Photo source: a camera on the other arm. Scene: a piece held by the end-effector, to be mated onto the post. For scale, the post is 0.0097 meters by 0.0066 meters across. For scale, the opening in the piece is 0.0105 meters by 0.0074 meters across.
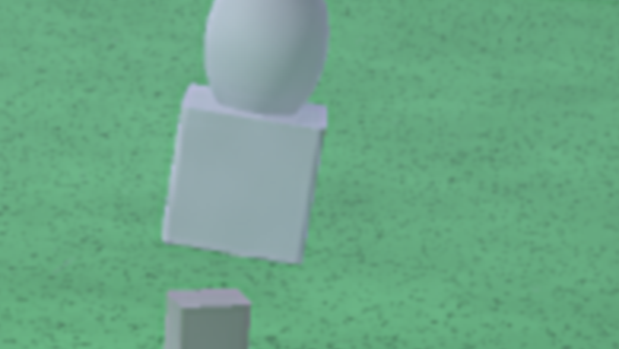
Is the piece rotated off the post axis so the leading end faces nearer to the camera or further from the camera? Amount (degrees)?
2° nearer
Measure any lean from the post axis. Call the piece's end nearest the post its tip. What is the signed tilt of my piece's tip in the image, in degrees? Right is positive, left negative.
-5°
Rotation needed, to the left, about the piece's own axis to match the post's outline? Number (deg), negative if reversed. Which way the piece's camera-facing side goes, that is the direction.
-22
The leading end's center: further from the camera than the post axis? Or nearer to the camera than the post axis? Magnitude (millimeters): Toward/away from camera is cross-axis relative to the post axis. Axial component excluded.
8 mm further
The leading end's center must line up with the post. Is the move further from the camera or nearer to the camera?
Nearer
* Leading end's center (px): (234, 240)
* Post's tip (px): (209, 297)
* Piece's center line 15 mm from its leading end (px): (252, 130)
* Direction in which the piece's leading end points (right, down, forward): [-0.15, 0.95, 0.28]
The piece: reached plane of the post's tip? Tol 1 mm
No
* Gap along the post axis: 6 mm
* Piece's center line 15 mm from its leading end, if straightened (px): (241, 130)
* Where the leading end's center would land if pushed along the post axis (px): (231, 279)
